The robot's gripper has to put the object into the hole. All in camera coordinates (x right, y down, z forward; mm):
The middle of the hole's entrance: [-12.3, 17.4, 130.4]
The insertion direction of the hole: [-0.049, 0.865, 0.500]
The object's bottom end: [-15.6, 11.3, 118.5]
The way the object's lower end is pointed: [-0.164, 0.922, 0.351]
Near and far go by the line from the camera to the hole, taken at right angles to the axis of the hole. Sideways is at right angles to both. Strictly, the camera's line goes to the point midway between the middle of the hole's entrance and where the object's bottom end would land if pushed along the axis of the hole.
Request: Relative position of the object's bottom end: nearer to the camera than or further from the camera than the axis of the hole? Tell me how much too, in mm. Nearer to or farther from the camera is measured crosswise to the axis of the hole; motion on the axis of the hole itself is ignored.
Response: 6.8 mm nearer
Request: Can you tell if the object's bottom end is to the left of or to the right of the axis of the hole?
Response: Left
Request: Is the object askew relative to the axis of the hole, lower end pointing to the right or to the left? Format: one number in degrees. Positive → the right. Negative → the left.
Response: -8
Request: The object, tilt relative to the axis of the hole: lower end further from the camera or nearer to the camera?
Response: Nearer
